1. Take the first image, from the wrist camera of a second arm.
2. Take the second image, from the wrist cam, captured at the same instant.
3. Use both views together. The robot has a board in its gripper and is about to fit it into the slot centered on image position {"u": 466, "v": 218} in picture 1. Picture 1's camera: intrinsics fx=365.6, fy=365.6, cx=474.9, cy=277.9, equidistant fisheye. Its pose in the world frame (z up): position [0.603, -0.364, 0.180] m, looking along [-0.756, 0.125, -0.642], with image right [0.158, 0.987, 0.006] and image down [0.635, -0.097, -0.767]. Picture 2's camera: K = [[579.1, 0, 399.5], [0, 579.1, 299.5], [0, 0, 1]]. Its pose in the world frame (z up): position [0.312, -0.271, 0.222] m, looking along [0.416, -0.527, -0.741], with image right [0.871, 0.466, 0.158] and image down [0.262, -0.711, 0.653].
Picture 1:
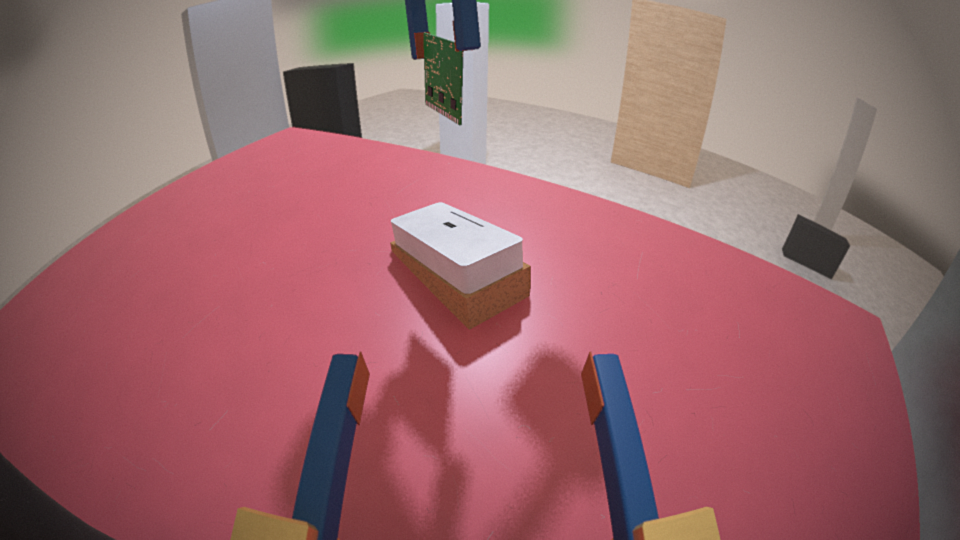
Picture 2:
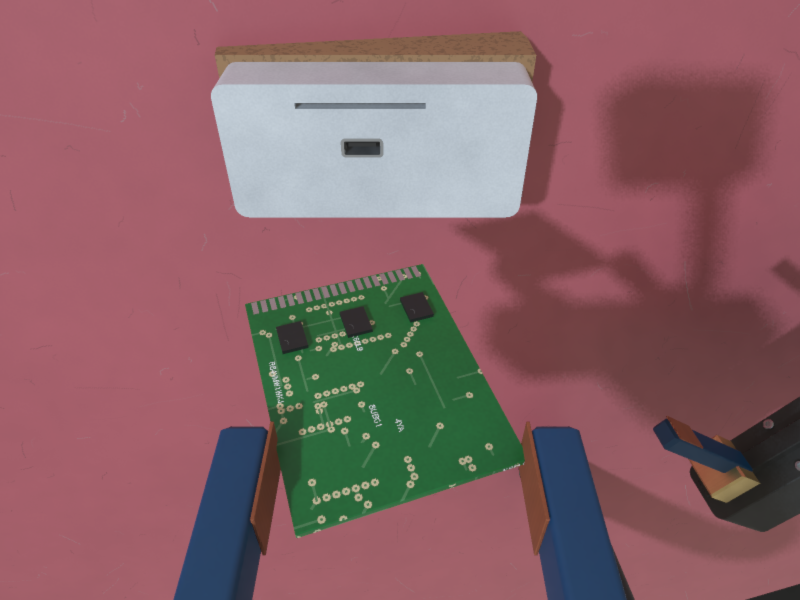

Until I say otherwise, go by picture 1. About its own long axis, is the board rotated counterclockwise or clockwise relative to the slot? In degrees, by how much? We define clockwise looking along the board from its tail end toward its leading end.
0°

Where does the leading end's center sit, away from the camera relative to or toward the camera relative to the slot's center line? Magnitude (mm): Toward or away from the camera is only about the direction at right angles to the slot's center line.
Toward, 3.3 mm

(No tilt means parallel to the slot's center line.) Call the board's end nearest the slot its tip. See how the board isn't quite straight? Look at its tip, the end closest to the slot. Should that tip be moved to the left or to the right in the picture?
Right

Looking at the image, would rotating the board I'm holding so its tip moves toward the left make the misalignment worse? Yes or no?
Yes

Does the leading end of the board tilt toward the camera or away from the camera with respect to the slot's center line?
Away
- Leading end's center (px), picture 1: [442, 114]
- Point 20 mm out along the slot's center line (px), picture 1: [463, 194]
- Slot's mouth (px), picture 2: [360, 105]
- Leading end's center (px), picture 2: [337, 285]
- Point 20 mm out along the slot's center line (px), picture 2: [356, 132]
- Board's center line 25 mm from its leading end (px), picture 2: [368, 366]
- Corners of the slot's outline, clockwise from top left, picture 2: [294, 102], [425, 102], [425, 109], [295, 109]
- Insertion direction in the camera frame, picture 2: [0.00, -0.66, 0.75]
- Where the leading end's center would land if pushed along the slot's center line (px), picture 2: [356, 130]
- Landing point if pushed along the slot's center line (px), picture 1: [455, 221]
